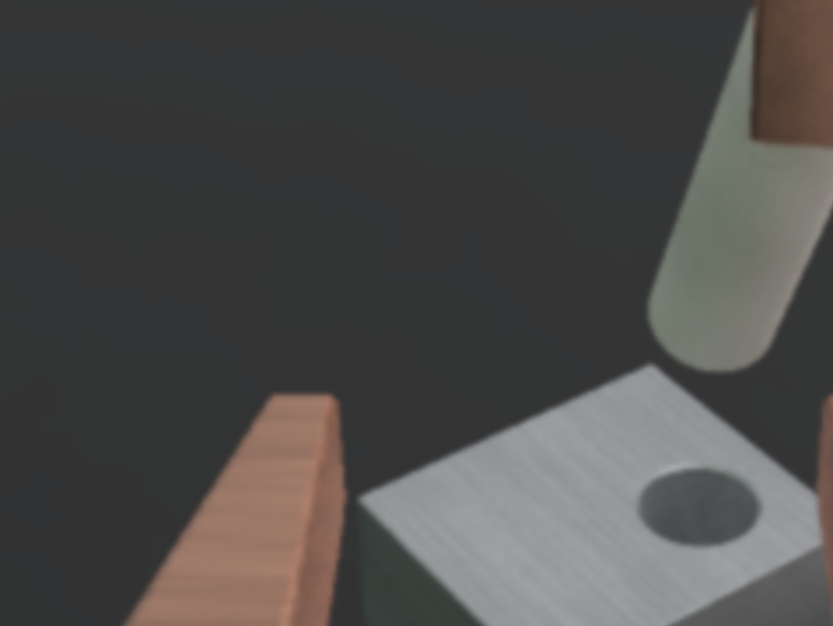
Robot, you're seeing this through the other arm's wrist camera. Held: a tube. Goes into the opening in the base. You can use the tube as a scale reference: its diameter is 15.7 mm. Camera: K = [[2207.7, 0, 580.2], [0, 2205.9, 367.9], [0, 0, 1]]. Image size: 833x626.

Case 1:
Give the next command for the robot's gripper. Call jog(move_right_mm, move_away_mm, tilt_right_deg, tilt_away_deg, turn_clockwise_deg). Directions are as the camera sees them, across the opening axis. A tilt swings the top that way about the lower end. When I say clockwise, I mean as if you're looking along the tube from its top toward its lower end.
jog(-0.5, 2.5, -11, 21, 0)
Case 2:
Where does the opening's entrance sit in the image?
(698, 504)
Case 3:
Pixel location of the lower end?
(711, 316)
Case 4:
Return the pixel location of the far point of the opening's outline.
(700, 465)
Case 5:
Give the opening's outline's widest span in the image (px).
120 px
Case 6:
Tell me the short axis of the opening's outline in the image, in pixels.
78 px
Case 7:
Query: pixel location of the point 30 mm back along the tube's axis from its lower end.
(768, 174)
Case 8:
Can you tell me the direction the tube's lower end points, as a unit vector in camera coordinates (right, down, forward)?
[-0.16, 0.50, 0.85]
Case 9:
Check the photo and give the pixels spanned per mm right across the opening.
7.5
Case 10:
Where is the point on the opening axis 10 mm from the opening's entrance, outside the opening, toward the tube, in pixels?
(701, 445)
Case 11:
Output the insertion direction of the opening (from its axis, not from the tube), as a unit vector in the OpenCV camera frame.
[0.00, 0.79, 0.61]
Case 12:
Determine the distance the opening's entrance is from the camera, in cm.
29.4 cm
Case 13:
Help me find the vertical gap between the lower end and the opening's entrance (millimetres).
32.7 mm
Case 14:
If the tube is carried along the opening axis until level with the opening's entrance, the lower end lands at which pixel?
(701, 516)
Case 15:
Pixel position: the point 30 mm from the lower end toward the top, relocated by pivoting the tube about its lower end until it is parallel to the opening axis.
(722, 104)
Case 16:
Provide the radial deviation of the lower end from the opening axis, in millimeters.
2.6 mm
